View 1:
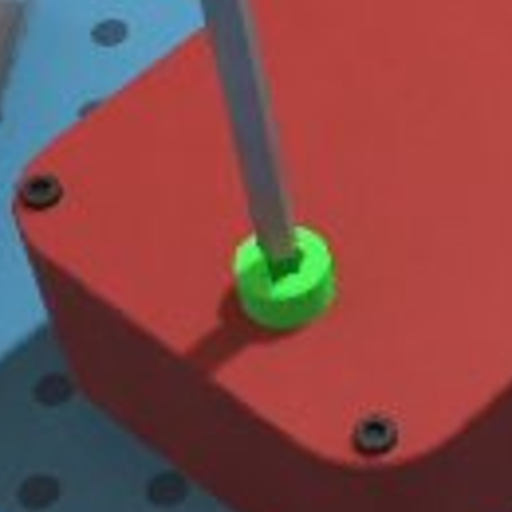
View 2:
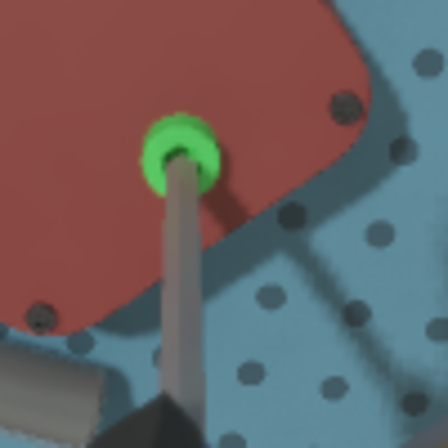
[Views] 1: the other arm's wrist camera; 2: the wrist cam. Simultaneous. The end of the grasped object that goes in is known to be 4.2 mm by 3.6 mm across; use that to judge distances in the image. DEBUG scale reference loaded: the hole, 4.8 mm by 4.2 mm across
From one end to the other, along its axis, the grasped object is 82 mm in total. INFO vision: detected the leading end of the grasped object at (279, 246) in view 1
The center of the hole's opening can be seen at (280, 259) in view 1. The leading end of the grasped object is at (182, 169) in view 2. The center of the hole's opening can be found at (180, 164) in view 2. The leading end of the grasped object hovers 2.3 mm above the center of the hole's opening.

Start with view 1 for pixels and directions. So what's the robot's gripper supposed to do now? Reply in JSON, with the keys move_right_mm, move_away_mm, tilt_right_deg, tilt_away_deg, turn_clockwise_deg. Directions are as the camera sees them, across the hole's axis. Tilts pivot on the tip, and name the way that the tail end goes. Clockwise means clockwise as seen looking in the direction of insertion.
{"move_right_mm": -0.1, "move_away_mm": 0.2, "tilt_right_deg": 0, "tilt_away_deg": 0, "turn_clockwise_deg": 0}
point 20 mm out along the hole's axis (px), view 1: (251, 126)
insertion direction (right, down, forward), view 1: [0.01, 0.60, 0.80]
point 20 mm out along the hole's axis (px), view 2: (179, 229)
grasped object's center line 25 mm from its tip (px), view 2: (182, 256)
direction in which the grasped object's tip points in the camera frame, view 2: [0.02, -0.50, 0.87]
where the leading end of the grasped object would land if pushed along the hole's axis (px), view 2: (182, 163)
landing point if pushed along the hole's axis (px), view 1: (282, 260)
